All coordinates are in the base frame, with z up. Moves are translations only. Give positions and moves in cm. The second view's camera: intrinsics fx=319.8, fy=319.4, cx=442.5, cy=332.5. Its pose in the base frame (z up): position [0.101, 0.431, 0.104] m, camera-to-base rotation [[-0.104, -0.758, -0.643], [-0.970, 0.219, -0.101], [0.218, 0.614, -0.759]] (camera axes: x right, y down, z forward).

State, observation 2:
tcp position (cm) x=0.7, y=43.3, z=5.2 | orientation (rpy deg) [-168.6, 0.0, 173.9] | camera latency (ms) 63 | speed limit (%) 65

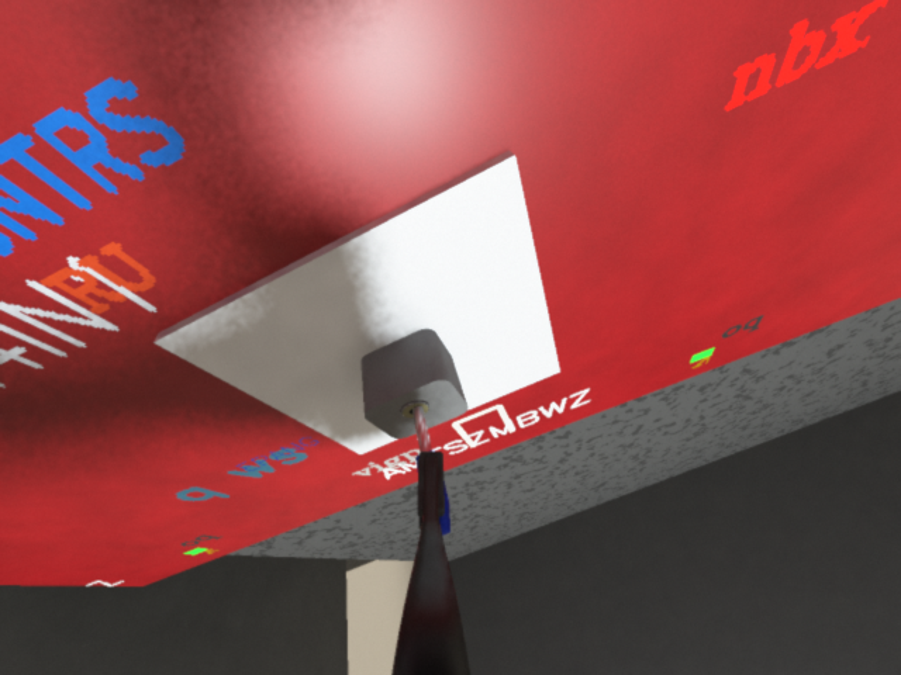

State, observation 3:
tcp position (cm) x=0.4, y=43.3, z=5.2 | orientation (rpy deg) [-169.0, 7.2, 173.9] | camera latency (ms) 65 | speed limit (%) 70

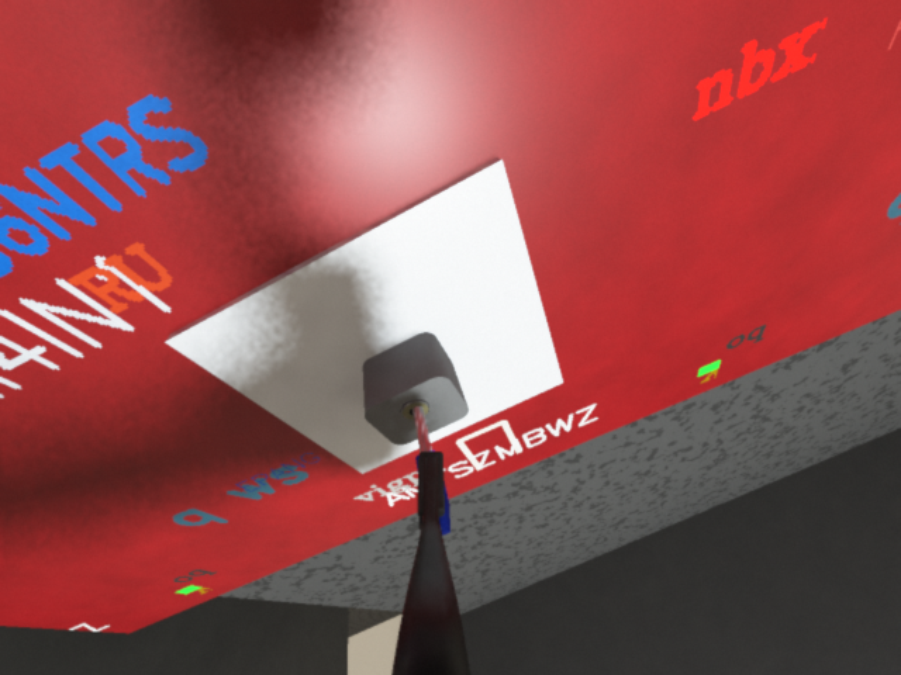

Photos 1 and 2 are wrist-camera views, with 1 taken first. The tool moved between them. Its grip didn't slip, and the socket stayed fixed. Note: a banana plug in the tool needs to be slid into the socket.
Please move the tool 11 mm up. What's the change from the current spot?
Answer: x=0.0, y=0.0, z=1.1
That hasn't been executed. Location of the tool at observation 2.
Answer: x=0.7, y=43.3, z=5.2
